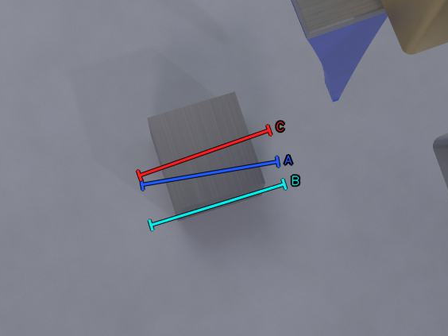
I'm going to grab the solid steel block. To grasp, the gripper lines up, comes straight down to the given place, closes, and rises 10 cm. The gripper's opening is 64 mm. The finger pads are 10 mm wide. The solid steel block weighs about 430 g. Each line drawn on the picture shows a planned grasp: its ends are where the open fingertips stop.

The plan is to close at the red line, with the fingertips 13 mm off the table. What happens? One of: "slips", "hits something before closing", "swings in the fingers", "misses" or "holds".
holds
